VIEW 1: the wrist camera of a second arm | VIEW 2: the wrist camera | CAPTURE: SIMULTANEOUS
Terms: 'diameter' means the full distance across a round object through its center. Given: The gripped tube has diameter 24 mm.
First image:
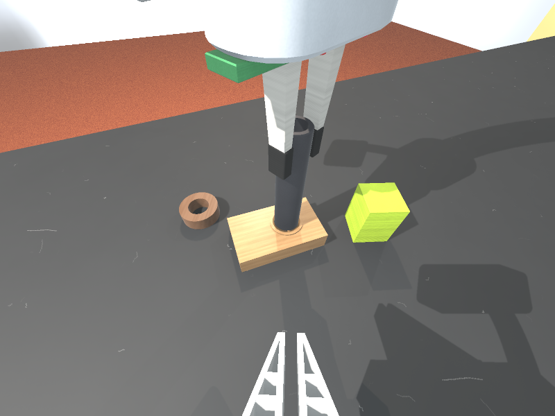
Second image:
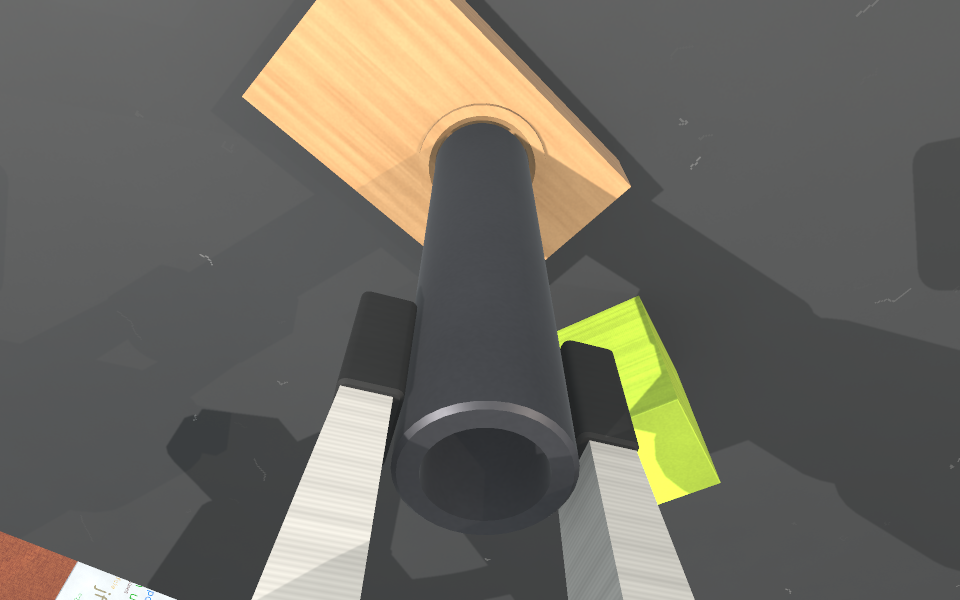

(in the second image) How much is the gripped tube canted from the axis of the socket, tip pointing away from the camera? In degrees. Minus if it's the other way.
0

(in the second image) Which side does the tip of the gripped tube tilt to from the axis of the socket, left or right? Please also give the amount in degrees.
0°

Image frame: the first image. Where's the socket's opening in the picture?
(286, 220)

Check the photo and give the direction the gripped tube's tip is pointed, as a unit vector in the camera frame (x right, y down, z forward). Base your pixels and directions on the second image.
[0.00, -0.54, 0.84]

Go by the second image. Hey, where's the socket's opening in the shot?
(482, 168)

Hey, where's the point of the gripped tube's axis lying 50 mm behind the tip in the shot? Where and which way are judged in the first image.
(289, 185)

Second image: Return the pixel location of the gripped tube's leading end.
(482, 168)

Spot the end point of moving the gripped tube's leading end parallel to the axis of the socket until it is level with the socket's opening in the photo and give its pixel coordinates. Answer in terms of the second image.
(482, 168)

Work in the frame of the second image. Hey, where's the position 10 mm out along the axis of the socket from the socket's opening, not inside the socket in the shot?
(482, 183)

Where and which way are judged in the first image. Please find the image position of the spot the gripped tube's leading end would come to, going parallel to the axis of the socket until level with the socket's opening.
(286, 220)

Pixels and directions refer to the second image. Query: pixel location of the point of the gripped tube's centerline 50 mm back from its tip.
(483, 264)

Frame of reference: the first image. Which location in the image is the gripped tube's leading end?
(286, 220)

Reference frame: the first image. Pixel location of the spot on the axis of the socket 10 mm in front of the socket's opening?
(286, 214)

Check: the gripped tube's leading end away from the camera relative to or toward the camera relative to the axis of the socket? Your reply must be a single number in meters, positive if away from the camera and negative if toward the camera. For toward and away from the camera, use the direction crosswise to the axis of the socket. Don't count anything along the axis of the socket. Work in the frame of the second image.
0.0000
